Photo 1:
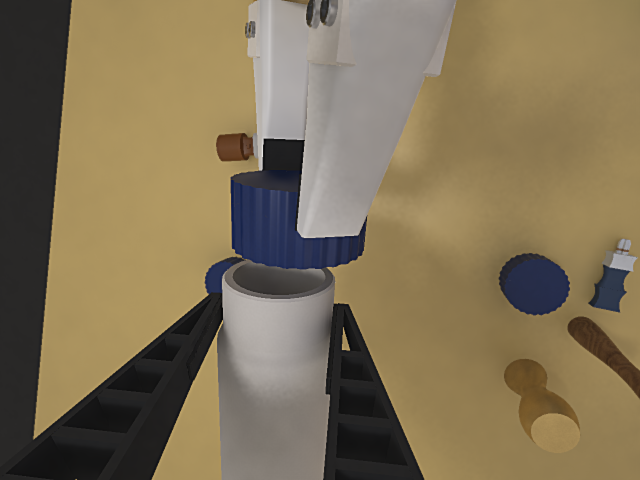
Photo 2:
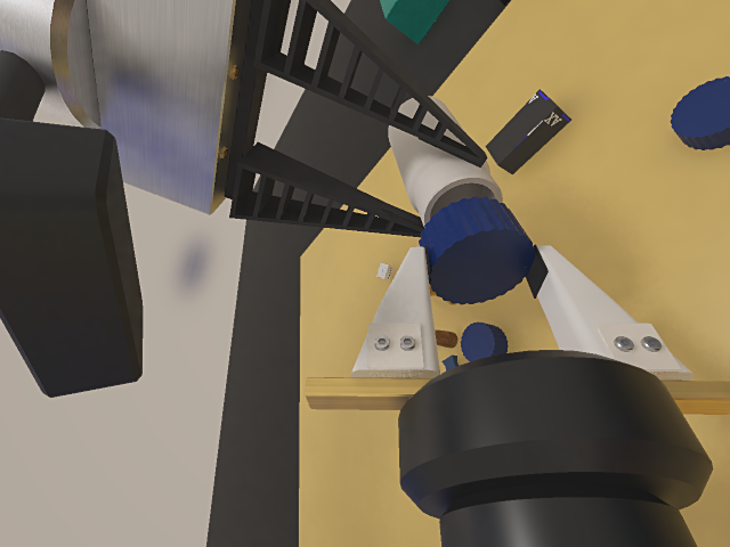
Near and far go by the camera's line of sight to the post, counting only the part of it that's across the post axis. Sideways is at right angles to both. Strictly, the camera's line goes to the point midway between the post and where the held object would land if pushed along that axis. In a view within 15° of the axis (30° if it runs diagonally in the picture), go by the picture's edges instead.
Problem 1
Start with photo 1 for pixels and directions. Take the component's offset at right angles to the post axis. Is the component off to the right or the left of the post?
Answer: It's off to the right.
